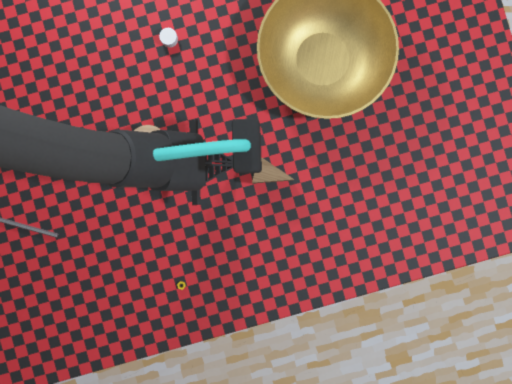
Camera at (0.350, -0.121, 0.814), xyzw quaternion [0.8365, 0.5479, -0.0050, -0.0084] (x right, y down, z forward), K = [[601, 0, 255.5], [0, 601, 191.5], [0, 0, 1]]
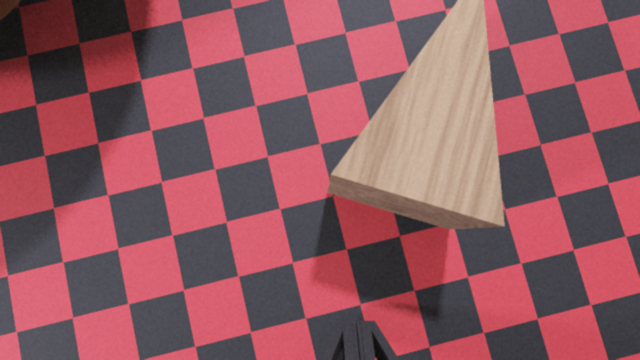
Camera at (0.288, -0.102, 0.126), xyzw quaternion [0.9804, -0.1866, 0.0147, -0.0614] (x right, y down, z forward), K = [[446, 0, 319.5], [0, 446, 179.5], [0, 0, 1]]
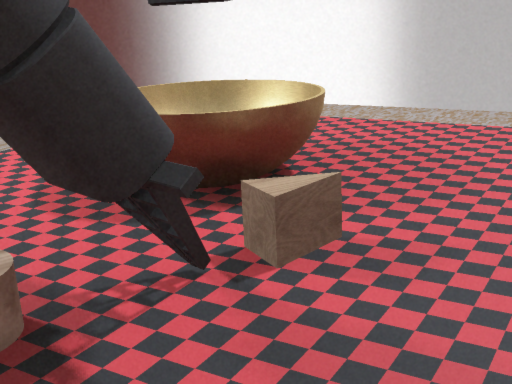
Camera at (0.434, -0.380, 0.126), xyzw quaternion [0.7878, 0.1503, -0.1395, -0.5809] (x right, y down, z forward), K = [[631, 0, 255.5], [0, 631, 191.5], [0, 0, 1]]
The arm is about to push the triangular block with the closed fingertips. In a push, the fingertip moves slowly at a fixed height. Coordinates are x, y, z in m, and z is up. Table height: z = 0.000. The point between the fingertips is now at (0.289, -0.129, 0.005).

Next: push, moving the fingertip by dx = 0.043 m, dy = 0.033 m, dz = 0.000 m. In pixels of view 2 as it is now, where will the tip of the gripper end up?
(453, 155)

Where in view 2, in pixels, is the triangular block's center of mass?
(418, 139)

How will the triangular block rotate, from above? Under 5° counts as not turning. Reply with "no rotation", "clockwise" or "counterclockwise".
counterclockwise
